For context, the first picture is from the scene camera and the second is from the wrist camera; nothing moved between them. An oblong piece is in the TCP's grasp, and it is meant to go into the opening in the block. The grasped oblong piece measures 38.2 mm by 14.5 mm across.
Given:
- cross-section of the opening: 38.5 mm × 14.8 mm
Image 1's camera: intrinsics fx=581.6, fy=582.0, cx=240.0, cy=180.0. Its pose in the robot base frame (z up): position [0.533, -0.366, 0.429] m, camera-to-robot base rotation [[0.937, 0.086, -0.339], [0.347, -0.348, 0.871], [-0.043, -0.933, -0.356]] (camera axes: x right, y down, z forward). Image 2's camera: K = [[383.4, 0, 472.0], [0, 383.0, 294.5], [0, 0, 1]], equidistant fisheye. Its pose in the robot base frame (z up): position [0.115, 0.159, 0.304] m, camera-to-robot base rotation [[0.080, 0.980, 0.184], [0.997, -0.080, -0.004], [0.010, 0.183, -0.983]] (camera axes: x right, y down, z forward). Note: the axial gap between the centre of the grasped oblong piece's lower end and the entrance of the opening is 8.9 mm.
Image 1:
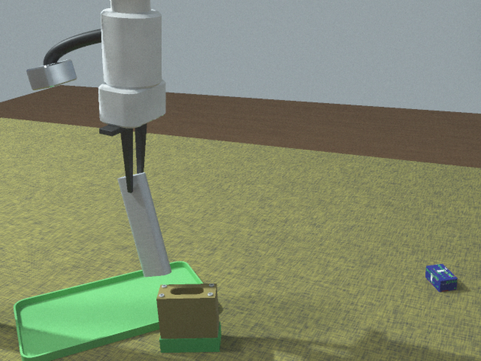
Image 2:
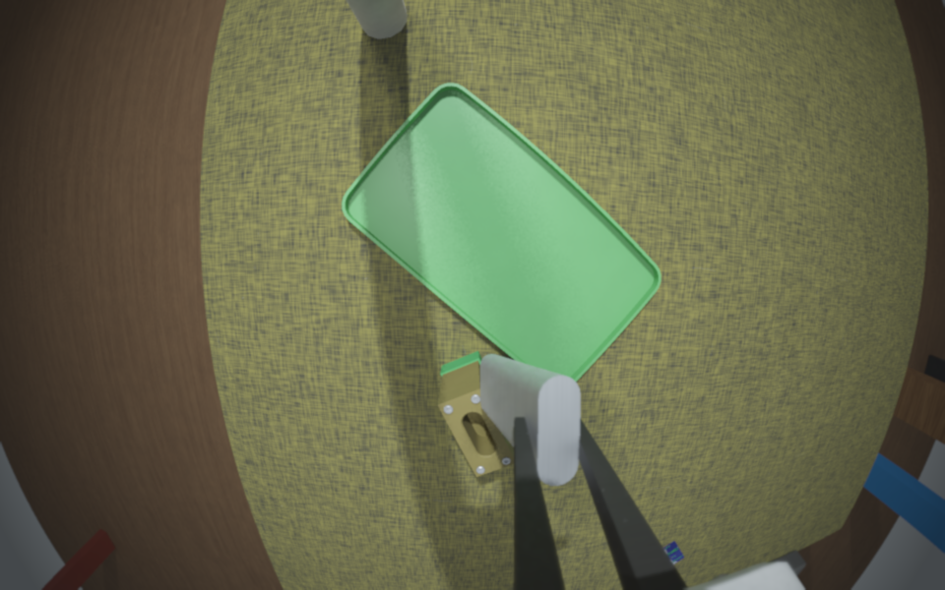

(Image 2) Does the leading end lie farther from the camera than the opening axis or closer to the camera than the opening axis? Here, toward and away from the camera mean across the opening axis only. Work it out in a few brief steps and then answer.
Image 2: leading end at (491, 383), opening at (479, 435)
Image 1: leading end at (157, 274), opening at (187, 290)
Let g be the gap along the axis, d the offset away from image 2's camera, and s the offset to the right in image 2
s ≈ 11.0 mm
In image 2 it looks -32.4 mm out along the axis: 0.52 g + 0.85 d - 0.03 s = -32.4
In image 1 it looks 22.8 mm out along the axis: 0.86 g - 0.24 d + 0.46 s = 22.8
Solving: g = 8.6 mm, d = -43.0 mm
So: Closer
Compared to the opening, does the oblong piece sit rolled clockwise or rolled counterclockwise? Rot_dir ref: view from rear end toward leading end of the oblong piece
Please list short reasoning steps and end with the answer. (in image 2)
Across its leading end, its midline runs from (491, 354) to (491, 412)
Matched to the opening, that would run from (479, 357) to (503, 409)
So it's rolled about 24° clockwise
So: Clockwise
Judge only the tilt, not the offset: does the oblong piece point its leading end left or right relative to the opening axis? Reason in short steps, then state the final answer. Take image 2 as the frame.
Leading end at (491, 383)
50 mm back along its center line: (509, 397)
If it were straight, that would be at (497, 422)
The difference has a component of 14.4 px right
At about 1.97 px/mm, that's 14.4 / 1.97 = 7.3 mm
Its rear end leans asin(7.3 / 50) = 8° that way, so its leading end points left
So: Left
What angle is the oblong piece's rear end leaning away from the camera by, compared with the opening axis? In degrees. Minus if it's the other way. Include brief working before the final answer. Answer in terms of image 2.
Leading end at (491, 383)
50 mm back along its center line: (509, 397)
If it were straight, that would be at (497, 422)
The difference has a component of 22.3 px closer to the camera
At about 1.71 px/mm, that's 22.3 / 1.71 = 13.0 mm
Its rear end leans asin(13.0 / 50) = 15° that way, so its leading end points farther from the camera
So: -15
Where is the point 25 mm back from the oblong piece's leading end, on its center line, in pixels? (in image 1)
(152, 254)
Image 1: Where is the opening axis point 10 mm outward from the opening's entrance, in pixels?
(186, 283)
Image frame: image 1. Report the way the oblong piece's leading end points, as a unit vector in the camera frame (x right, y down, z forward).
[0.24, 0.96, 0.13]
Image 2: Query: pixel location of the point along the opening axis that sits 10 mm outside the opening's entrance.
(480, 443)
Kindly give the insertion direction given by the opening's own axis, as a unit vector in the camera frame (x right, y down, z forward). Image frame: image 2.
[-0.01, -0.18, 0.98]
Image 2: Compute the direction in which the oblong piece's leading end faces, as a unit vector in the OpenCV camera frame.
[-0.13, 0.09, 0.99]
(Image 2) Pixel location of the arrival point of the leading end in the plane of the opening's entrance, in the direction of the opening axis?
(491, 378)
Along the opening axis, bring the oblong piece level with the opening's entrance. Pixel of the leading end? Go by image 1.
(158, 280)
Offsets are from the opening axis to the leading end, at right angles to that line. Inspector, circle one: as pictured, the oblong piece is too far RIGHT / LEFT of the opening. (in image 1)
Left
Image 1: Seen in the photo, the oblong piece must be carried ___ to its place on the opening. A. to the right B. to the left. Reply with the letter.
A
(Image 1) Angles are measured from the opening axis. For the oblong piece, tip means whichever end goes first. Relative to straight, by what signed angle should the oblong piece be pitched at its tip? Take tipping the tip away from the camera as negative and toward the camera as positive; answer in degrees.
-15°
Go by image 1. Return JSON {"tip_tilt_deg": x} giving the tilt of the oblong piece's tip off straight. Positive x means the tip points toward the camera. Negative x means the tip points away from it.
{"tip_tilt_deg": 15}
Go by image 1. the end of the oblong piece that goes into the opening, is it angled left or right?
right
